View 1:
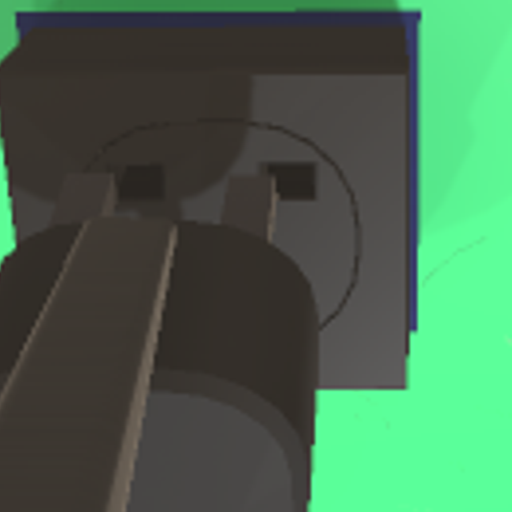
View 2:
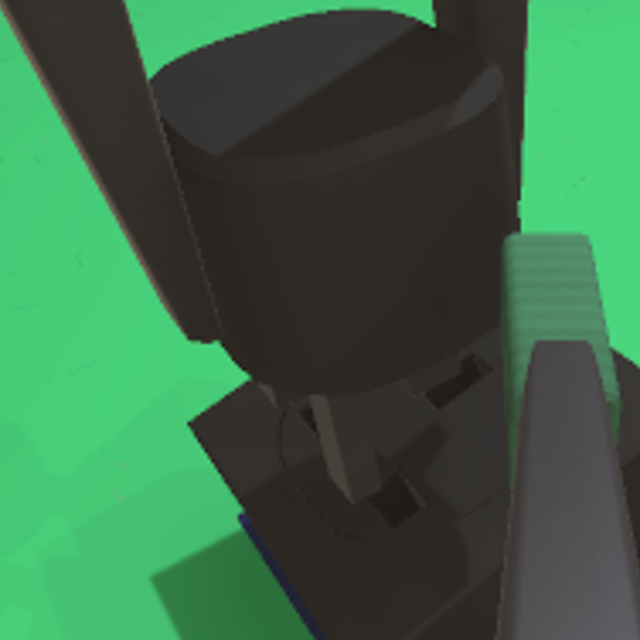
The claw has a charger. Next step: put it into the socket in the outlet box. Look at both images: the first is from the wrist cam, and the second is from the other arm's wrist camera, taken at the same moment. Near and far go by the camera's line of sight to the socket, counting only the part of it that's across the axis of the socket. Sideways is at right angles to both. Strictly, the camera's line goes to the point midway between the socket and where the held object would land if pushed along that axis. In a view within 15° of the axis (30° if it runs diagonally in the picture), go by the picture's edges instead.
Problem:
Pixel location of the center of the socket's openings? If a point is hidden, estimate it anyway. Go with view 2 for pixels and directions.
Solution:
(412, 411)
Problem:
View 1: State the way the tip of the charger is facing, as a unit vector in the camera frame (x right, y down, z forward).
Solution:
[0.00, -0.61, 0.79]
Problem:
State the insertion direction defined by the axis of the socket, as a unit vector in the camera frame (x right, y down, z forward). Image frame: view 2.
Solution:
[0.33, 0.75, 0.57]
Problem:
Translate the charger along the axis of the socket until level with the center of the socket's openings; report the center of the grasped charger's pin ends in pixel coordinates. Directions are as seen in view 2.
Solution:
(403, 443)
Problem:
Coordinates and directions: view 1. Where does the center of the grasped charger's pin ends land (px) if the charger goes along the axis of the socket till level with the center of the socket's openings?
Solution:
(186, 217)
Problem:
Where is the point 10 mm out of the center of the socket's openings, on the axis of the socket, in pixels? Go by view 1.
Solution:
(208, 270)
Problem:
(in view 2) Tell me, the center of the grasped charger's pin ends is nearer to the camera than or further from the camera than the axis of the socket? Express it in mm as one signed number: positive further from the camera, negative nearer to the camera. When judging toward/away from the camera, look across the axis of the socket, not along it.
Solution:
-4.6
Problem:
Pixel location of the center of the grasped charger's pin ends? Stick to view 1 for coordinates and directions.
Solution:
(179, 239)
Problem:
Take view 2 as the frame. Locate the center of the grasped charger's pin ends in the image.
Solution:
(381, 405)
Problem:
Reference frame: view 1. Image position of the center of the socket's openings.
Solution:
(215, 241)
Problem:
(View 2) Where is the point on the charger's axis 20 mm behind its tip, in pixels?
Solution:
(355, 280)
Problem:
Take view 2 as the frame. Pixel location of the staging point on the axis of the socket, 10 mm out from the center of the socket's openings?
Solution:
(385, 363)
